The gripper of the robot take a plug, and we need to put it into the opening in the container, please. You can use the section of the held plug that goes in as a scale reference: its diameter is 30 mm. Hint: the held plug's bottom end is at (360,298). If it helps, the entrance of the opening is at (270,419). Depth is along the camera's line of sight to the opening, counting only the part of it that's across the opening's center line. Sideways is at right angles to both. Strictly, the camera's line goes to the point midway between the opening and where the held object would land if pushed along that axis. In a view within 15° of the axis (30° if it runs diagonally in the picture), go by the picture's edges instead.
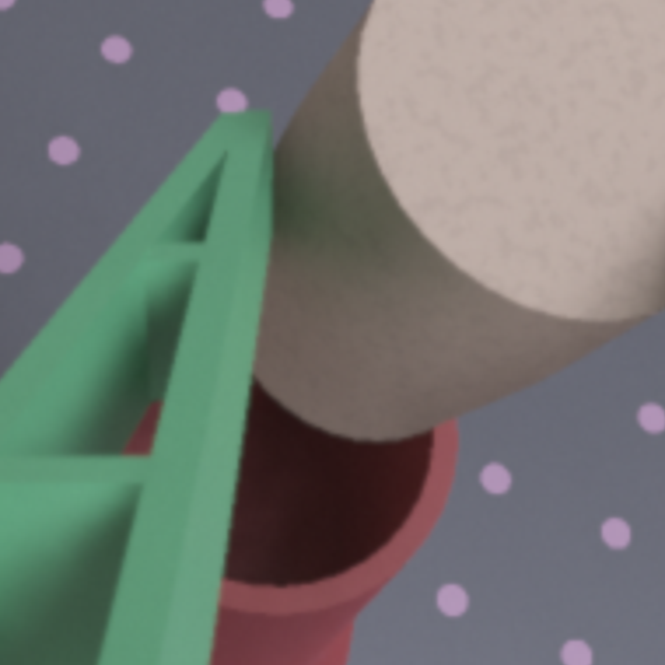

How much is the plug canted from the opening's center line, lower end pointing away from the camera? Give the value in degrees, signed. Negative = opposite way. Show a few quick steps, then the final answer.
Lower end at (360,298)
30 mm back along its center line: (515,155)
If it were straight, that would be at (453,147)
The difference has a component of 27.7 px away from the camera
At about 11.38 px/mm, that's 27.7 / 11.38 = 2.4 mm
Its upper end leans asin(2.4 / 30) = 5° that way, so its lower end points toward the camera
=> -5
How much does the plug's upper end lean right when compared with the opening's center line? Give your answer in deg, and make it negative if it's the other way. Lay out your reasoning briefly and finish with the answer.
Lower end at (360,298)
30 mm back along its center line: (515,155)
If it were straight, that would be at (453,147)
The difference has a component of 57.1 px right
At about 13.33 px/mm, that's 57.1 / 13.33 = 4.3 mm
Its upper end leans asin(4.3 / 30) = 8° that way, so its lower end points left
=> 8
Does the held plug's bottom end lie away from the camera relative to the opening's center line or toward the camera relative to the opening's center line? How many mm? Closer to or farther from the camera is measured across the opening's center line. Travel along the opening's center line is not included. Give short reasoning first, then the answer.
Lower end at (360,298), opening at (270,419)
Gap along the axis ≈ 14.7 mm
Pushed straight in, it lands at (322,358)
Its miss has a component of 79.5 px away from the camera
Scale that way ≈ 10.13 px/mm
Offset = 79.5 / 10.13 = 7.8 mm
=> 7.8 mm away
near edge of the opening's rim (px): (183,560)
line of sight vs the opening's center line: 22 degrees
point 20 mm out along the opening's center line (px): (318,339)
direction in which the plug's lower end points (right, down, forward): [-0.41, 0.43, 0.80]
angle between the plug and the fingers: 53 degrees
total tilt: 9 degrees
